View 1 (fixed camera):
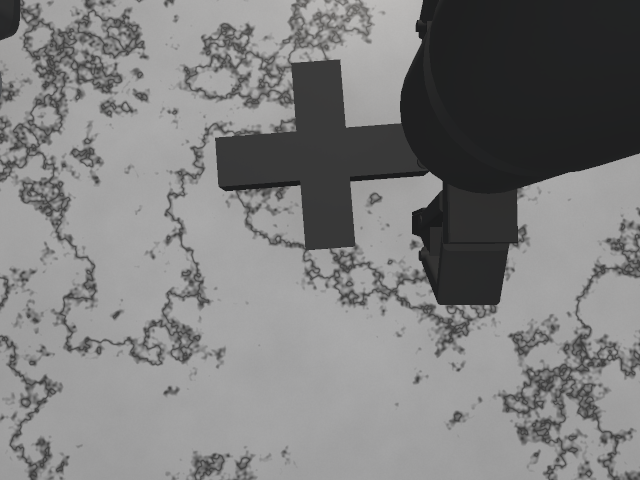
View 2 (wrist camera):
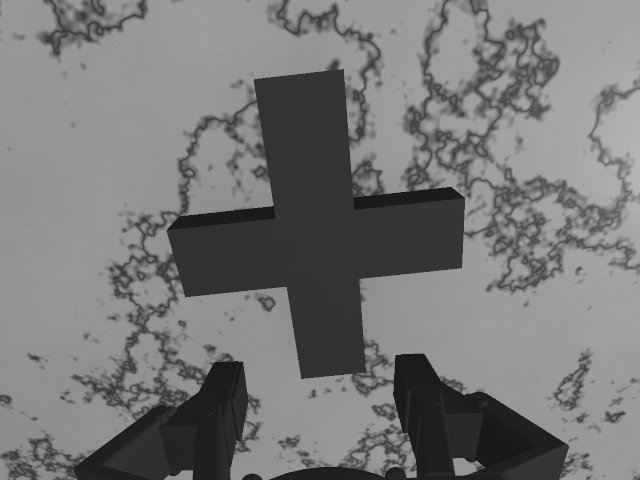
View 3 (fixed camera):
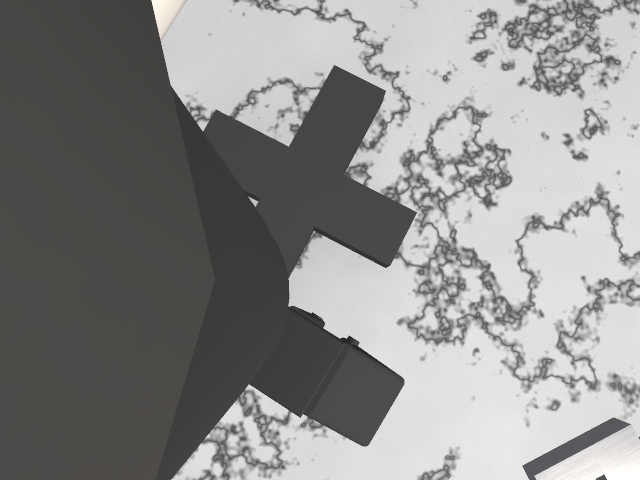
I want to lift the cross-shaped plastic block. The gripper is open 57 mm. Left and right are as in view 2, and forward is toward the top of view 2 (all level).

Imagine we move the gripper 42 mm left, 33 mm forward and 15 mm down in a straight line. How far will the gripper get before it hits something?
About 15 mm
